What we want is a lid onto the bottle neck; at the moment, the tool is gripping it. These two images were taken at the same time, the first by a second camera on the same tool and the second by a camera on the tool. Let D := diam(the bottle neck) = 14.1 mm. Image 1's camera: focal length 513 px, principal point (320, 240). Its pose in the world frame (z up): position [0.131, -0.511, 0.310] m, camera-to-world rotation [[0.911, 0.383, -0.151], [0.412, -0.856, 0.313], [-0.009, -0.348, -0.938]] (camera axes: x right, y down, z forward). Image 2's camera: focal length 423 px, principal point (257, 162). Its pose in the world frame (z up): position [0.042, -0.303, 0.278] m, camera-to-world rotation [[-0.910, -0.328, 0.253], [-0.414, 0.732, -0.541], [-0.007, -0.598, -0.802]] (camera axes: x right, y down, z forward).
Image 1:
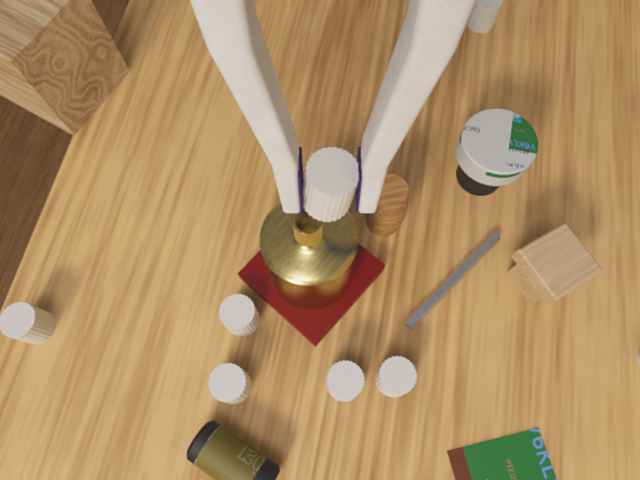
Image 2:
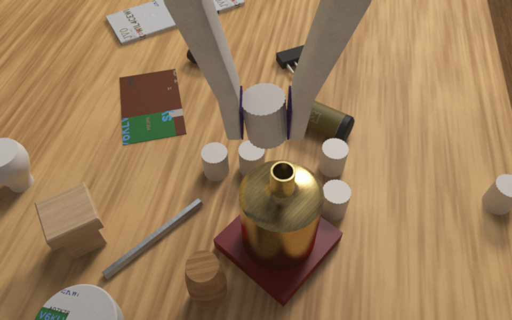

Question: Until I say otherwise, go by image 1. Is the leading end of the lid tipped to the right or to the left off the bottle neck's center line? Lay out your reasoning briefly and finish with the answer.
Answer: Leading end at (326, 199)
20 mm back along its center line: (331, 176)
If it were straight, that would be at (326, 176)
The difference has a component of 5.5 px to the right
At about 2.66 px/mm, that's 5.5 / 2.66 = 2.1 mm
Its top leans asin(2.1 / 20) = 6° that way, so its leading end points to the left
Final answer: left

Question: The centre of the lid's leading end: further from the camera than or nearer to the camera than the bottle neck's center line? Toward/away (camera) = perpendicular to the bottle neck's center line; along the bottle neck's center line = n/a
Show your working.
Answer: Image 1: leading end at (326, 199), bottle neck at (307, 220)
Image 2: leading end at (267, 133), bottle neck at (283, 171)
Let g be the gap along the axis, d the offset away from image 1's camera, and s the offset to the right in image 1
s ≈ 8.6 mm
In image 1 it looks 8.1 mm out along the axis: 0.38 g + 0.92 d - 0.04 s = 8.1
In image 2 it looks 18.3 mm out along the axis: 0.58 g - 0.81 d - 0.11 s = 18.3
Solving: g = 29.2 mm, d = -2.9 mm
Final answer: nearer

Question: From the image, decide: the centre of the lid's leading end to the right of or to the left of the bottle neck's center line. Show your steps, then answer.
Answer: Leading end at (326, 199), bottle neck at (307, 220)
Gap along the axis ≈ 28.9 mm
Pushed straight on, it lands at (326, 225)
Its miss has a component of 18.5 px to the right
Scale that way ≈ 2.15 px/mm
Offset = 18.5 / 2.15 = 8.6 mm
Final answer: right
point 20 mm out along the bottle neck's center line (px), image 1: (305, 202)
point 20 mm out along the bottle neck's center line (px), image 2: (284, 148)
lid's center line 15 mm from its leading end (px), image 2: (264, 112)
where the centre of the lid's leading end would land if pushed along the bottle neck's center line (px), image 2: (267, 167)
